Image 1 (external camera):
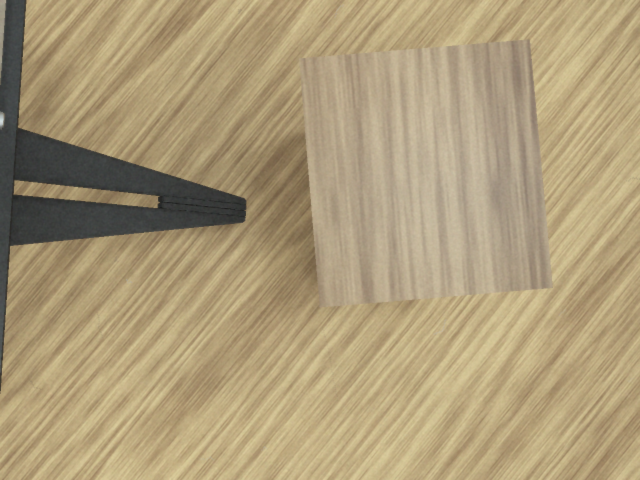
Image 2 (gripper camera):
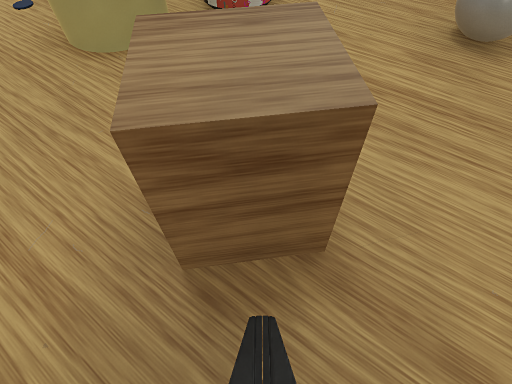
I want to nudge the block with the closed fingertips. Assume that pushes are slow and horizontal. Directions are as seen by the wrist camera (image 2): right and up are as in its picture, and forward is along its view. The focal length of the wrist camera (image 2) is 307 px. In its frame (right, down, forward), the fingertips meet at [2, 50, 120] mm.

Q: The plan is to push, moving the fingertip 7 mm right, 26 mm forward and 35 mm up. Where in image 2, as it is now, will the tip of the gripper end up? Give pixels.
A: [275, 224]

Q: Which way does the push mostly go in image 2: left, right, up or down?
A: up

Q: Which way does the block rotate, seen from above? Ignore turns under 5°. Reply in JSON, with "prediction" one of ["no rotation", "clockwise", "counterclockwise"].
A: {"prediction": "counterclockwise"}
